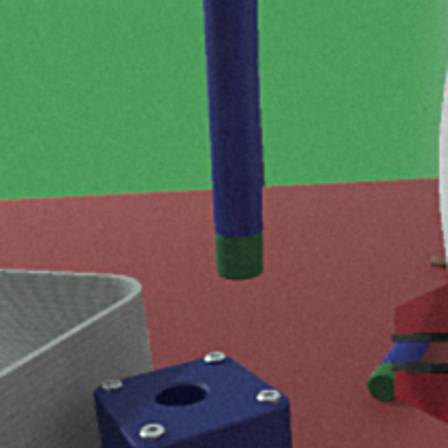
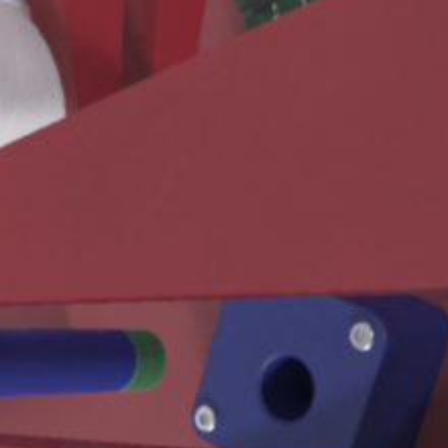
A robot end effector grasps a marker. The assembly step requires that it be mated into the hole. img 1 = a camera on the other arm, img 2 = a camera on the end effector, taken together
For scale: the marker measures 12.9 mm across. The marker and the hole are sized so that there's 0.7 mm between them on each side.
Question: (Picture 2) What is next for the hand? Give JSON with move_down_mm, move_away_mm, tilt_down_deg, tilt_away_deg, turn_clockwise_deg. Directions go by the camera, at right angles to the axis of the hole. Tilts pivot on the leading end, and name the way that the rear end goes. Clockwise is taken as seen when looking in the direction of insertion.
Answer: {"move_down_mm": 10.1, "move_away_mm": -17.8, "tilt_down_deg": 3, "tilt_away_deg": 0, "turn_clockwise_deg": 0}
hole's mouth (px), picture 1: (181, 393)
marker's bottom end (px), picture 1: (240, 274)
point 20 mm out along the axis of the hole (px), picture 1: (173, 324)
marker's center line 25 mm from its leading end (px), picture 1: (236, 180)
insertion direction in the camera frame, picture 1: [0.07, 0.93, 0.36]
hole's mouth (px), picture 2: (285, 388)
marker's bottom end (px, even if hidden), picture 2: (145, 359)
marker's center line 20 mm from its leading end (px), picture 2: (88, 360)
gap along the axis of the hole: 30.0 mm
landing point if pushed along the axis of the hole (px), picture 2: (216, 352)
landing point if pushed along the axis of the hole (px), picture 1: (247, 375)
